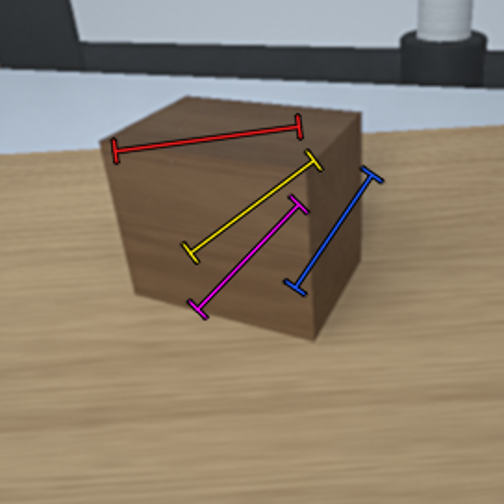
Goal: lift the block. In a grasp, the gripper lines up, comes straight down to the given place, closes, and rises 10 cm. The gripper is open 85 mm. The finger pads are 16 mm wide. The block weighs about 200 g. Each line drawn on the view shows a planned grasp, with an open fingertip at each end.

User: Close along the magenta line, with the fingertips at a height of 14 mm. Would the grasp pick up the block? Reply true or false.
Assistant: true
